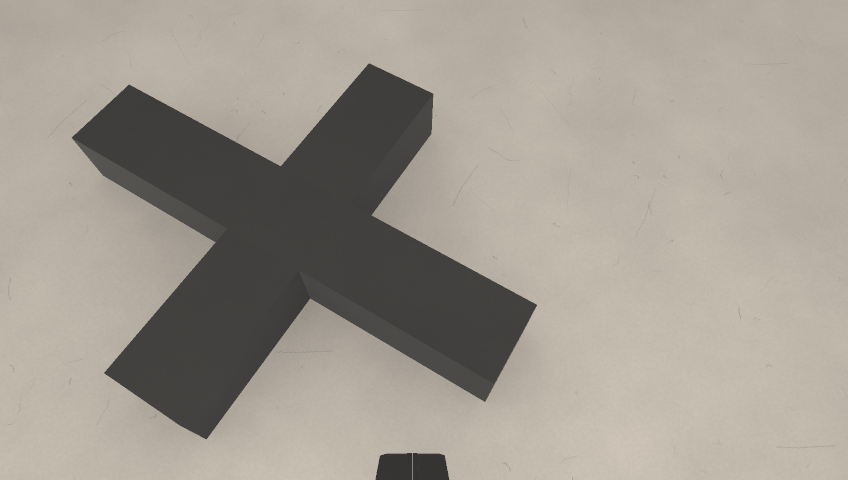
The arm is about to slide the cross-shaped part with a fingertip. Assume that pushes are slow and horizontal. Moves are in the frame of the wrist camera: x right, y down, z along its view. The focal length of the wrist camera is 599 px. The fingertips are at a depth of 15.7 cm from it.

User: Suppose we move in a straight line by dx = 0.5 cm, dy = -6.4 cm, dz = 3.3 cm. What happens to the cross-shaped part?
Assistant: It slides, and turns counterclockwise by about 25° (seen from above).

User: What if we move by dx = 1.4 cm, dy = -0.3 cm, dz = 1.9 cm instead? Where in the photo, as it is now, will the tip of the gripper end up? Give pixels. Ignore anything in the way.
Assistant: (459, 423)

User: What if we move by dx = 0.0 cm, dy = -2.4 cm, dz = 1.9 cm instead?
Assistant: (413, 355)

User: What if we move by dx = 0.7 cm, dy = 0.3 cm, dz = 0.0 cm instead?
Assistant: (438, 470)
